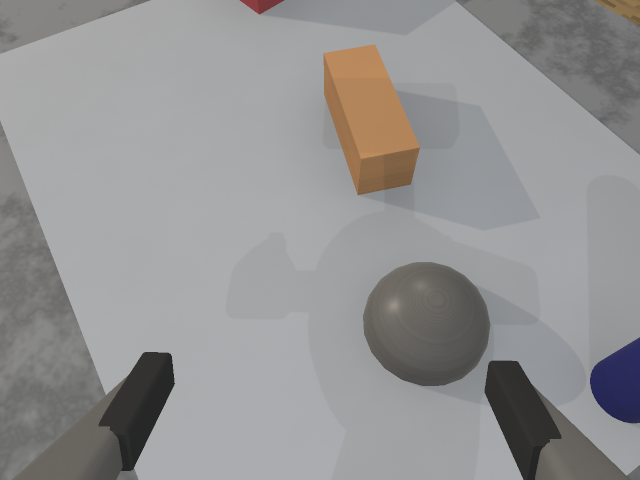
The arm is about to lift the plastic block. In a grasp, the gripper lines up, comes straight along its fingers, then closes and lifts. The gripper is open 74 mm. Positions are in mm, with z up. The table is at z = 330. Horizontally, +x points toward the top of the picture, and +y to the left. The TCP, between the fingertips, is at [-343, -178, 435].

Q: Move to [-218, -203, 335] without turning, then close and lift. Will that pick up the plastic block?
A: No.

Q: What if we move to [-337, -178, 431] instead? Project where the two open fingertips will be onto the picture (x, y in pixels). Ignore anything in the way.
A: [181, 348] and [477, 355]

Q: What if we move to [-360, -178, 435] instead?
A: [162, 444] and [498, 454]

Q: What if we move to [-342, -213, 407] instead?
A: [323, 394] and [583, 400]

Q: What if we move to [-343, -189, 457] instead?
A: [198, 337] and [573, 346]

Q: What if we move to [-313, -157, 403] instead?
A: [149, 304] and [378, 309]

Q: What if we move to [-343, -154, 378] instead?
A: [149, 415] and [368, 421]

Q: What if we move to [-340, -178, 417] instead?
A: [192, 376] and [466, 383]
